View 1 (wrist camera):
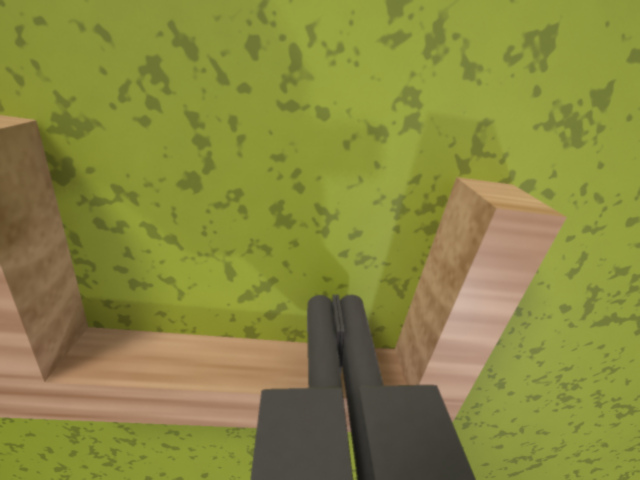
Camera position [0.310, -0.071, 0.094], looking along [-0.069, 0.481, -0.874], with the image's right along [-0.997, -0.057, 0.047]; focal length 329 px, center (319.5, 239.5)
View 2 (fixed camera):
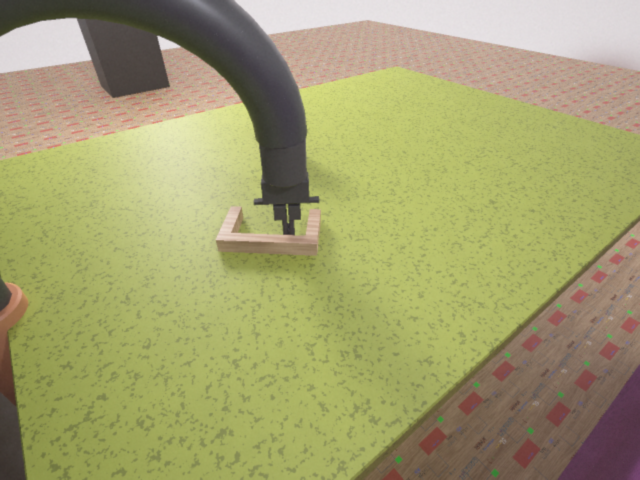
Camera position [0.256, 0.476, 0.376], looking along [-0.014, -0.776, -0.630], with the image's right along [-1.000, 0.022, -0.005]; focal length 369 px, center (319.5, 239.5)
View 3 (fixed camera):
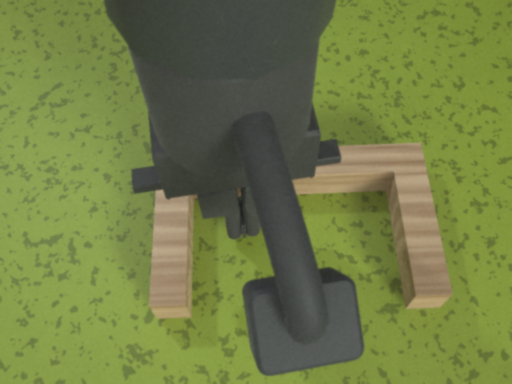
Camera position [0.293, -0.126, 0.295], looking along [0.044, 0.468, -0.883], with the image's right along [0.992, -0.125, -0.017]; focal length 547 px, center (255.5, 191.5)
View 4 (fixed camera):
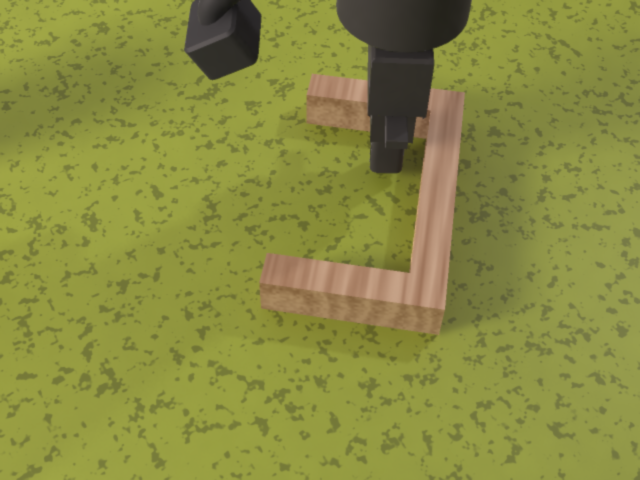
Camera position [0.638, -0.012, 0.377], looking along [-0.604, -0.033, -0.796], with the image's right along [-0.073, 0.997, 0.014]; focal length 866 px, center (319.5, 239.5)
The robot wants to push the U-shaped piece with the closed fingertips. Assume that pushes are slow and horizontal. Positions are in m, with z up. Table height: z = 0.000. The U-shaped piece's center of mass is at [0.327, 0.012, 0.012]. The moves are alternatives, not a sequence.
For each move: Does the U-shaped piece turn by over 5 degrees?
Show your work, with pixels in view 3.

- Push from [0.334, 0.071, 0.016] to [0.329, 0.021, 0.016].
Center of mass: [292, 204]
Path: [288, 116] to [294, 188]
Looking along the push, its line passes 0.002 m left of the center of mass.
That leaves almost no lever to turn it.
Answer: No

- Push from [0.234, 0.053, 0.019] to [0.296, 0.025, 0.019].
Center of mass: [292, 204]
Path: [127, 157] to [237, 186]
Looking along the push, its line passes 0.001 m right of the center of mass.
That leaves almost no lever to turn it.
Answer: No
